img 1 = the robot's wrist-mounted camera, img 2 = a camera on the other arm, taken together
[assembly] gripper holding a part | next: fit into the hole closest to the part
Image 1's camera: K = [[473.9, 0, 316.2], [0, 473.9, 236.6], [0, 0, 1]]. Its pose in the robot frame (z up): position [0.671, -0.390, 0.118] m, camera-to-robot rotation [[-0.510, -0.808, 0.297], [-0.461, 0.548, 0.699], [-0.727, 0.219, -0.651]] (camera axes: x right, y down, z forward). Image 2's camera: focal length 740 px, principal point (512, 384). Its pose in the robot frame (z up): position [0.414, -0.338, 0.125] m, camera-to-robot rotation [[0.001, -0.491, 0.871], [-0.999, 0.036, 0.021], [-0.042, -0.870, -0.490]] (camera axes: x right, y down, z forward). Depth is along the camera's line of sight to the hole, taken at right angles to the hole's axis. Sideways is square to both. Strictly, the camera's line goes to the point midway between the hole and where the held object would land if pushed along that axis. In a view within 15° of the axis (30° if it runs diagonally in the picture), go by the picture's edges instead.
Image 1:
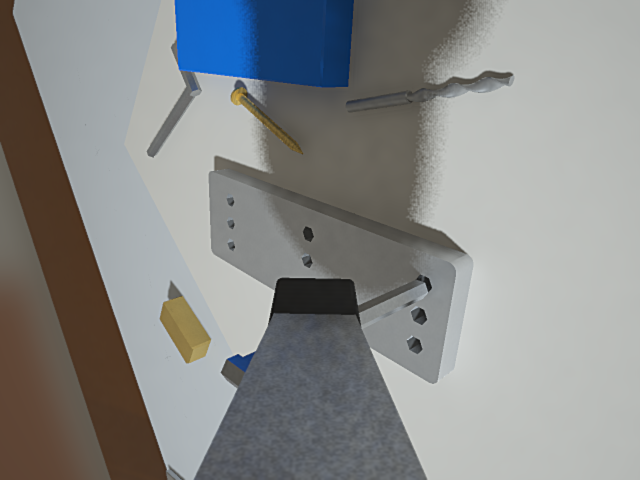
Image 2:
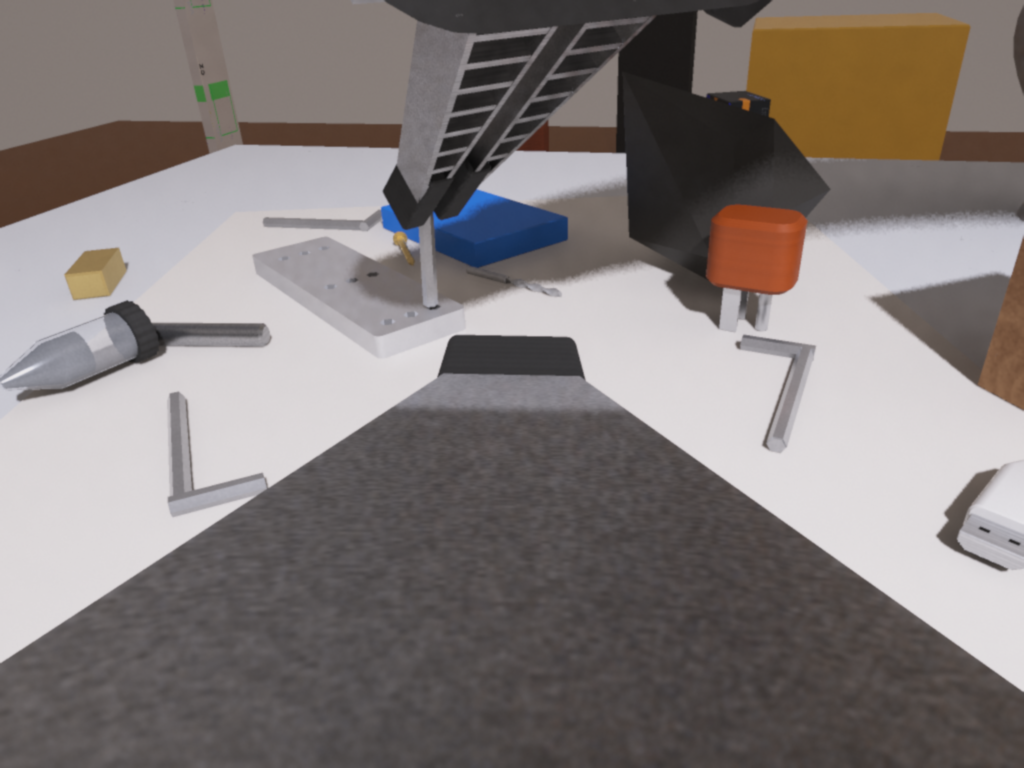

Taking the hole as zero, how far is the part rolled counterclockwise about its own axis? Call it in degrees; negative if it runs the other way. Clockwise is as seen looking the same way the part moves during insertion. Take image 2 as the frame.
2
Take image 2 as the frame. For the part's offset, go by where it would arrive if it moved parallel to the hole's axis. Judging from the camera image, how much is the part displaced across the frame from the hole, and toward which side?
1.0 mm toward the left
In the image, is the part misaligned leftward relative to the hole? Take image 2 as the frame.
Yes
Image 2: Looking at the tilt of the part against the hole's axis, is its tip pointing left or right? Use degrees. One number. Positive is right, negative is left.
-3
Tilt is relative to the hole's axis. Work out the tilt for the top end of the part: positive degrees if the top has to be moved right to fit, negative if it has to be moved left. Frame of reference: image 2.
-3°
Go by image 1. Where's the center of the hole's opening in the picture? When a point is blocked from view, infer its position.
(423, 284)
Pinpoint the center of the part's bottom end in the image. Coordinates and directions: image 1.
(420, 288)
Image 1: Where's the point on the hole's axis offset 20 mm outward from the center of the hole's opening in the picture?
(378, 306)
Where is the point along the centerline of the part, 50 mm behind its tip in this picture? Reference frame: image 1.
(291, 349)
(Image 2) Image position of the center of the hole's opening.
(433, 306)
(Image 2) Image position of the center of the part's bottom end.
(430, 305)
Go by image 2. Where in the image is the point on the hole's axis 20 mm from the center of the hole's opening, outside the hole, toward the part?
(428, 258)
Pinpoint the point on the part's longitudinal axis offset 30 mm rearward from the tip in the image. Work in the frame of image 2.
(426, 230)
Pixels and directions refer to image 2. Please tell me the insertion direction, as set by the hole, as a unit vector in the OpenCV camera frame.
[0.04, 0.87, 0.49]
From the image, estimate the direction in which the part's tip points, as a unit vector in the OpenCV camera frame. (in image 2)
[0.00, 0.87, 0.49]
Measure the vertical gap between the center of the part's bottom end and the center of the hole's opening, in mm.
1.2 mm
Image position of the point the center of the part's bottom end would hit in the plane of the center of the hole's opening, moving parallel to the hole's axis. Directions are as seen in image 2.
(430, 307)
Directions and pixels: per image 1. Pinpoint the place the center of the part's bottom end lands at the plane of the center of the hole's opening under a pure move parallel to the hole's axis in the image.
(422, 287)
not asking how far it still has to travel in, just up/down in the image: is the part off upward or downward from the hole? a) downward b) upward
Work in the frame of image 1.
a
